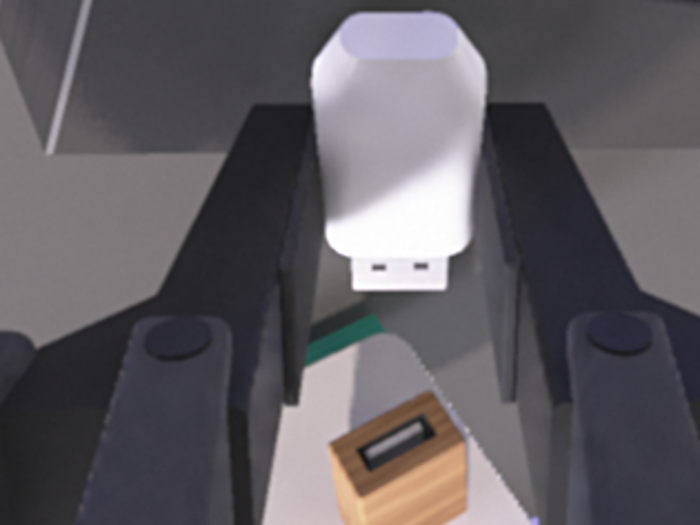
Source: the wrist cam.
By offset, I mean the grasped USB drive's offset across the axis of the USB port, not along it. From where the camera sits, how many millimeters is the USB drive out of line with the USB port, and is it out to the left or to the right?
2 mm, to the right
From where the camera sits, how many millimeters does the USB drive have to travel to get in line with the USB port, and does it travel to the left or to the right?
2 mm, to the left
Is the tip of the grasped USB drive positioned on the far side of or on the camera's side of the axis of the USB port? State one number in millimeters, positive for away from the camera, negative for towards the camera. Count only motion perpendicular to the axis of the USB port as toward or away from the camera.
-2
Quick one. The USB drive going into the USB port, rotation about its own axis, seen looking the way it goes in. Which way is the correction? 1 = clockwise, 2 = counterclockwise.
2
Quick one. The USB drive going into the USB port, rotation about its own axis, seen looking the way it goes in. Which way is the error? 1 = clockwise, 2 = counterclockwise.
1
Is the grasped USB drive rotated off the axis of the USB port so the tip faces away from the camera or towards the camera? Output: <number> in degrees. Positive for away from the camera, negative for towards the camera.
11
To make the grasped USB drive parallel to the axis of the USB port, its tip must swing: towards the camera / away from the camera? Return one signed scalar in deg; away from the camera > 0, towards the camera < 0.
-11
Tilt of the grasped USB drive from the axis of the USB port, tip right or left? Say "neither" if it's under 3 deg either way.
neither
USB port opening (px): [396, 441]
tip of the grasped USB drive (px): [400, 274]
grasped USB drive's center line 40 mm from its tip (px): [399, 70]
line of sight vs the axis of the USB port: 32 deg
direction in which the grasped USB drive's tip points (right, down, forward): [-0.02, 0.70, 0.71]
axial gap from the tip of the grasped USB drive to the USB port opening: 41 mm
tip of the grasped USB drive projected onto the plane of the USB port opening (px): [413, 451]
